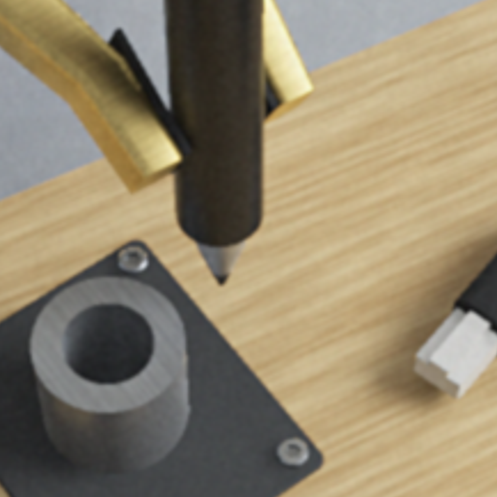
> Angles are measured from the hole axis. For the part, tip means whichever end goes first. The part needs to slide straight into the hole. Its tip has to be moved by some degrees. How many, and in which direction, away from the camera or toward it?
5 degrees, away from the camera.
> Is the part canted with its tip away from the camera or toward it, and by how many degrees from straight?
Tip toward the camera, 5°
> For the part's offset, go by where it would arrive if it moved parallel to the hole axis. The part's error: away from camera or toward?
Away from the camera.
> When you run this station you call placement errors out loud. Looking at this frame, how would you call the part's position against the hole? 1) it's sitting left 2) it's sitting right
2
